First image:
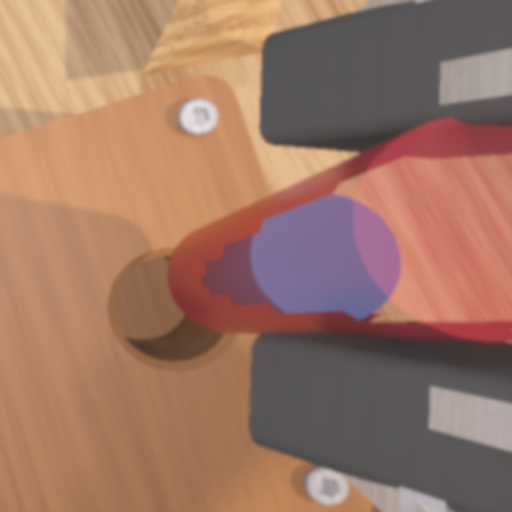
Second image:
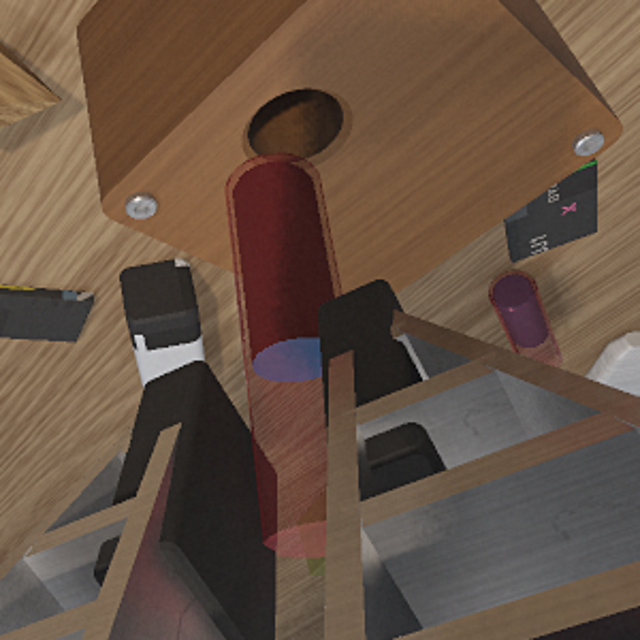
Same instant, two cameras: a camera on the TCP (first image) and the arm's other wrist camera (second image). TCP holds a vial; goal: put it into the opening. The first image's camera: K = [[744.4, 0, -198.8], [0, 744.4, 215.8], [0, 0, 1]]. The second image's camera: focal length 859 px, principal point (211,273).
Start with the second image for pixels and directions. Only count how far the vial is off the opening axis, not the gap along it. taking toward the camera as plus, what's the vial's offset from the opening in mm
+2.4 mm
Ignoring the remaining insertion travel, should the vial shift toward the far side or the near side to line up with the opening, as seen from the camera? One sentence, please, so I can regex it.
It should shift toward the far side.
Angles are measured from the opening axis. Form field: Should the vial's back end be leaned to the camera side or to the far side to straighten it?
The back end should be leaned 2° to the camera side.
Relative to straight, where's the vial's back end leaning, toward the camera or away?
It's leaning away from the camera.
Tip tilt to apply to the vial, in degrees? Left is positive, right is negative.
+7°
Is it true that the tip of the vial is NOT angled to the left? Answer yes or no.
yes
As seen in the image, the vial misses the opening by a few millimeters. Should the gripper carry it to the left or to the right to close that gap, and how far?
To the right, 5.7 mm
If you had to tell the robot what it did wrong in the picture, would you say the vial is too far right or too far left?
I'd say it's too far left.
